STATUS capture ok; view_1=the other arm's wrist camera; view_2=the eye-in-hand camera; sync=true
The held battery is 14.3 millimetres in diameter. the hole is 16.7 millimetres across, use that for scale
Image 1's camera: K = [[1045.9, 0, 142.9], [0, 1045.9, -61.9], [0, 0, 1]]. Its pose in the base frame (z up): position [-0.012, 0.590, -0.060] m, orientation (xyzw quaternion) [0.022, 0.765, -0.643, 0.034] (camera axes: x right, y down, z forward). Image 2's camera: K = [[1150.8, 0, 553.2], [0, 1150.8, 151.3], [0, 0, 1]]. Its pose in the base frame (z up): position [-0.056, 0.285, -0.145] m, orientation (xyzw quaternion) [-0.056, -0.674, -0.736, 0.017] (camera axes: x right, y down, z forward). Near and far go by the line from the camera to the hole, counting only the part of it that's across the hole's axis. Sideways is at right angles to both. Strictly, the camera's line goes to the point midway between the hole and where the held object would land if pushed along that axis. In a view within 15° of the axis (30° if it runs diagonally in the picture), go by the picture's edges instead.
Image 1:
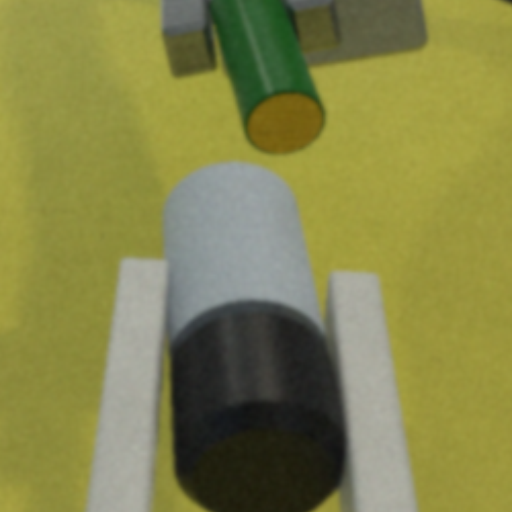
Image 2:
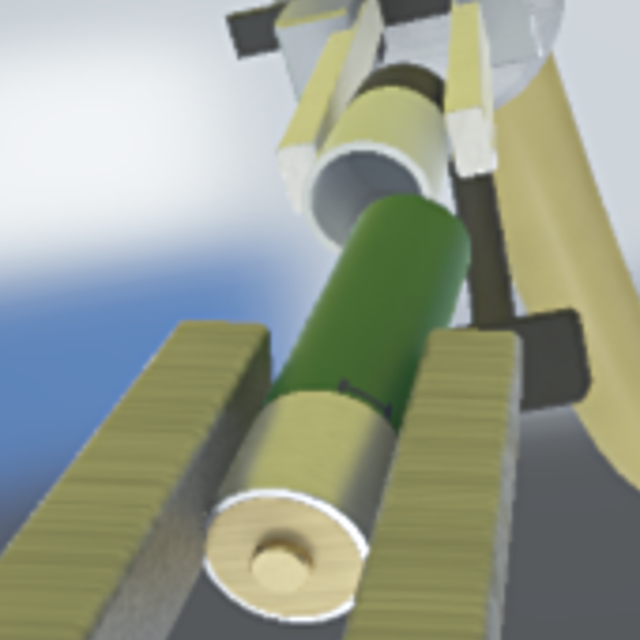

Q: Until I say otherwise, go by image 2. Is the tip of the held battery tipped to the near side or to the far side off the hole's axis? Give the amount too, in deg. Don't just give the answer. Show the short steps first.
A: Tip at (412, 245)
50 mm back along its center line: (284, 559)
If it were straight, that would be at (325, 520)
The difference has a component of 53.4 px to the far side
At about 10.21 px/mm, that's 53.4 / 10.21 = 5.2 mm
Its back end leans asin(5.2 / 50) = 6° that way, so its tip points to the near side
Answer: Near side, 6°

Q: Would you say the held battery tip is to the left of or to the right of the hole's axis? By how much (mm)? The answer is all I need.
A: Right, 7.4 mm

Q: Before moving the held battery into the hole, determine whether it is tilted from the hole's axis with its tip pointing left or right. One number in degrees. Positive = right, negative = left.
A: 2

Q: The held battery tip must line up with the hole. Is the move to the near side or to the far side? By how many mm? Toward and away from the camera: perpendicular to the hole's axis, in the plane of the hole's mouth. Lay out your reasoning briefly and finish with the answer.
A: Image 2: tip at (412, 245), hole at (367, 203)
Image 1: tip at (285, 124), hole at (230, 216)
Let g be the gap along the axis, d the offset away from image 2's camera, and s the offset to the right in image 2
s ≈ 7.4 mm
In image 2 it looks 2.5 mm out along the axis: 0.43 g + 0.9 d - 0.05 s = 2.5
In image 1 it looks 14.1 mm out along the axis: 0.65 g + 0.69 d + 0.32 s = 14.1
Solving: g = 29.8 mm, d = -11.0 mm
Answer: Far side, 11.0 mm
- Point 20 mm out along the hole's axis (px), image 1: (219, 132)
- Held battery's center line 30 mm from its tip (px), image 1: (251, 25)
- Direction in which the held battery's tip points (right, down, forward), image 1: [0.10, 0.49, -0.87]
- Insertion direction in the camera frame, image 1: [0.01, 0.43, -0.90]
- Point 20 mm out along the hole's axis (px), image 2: (340, 265)
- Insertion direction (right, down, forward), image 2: [0.02, -0.36, 0.93]
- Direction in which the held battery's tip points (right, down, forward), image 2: [0.09, -0.43, 0.90]
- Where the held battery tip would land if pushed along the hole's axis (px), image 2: (440, 156)
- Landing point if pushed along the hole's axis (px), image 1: (312, 244)
